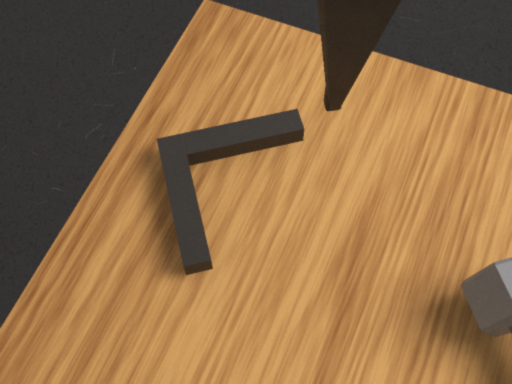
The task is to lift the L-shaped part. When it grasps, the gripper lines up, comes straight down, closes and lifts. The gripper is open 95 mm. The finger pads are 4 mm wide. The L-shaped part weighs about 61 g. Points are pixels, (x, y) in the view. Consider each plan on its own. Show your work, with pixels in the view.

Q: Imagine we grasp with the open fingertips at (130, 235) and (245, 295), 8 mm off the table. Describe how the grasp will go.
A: Way in: clear.
The fingers overlap it by 10 mm from their tips.
They meet a corner or a slope.
That's too steep for friction to hold.
Answer: It slips out as the fingers close.

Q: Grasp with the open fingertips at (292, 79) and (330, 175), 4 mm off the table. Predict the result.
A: Way in: clear.
Between the pads: nothing. They close 6 mm to the side of it.
Answer: The fingers miss it, and close on air.

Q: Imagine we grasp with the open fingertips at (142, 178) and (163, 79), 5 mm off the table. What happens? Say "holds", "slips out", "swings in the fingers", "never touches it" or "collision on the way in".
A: Way in: clear.
Between the pads: nothing. They close 5 mm to the side of it.
Answer: never touches it
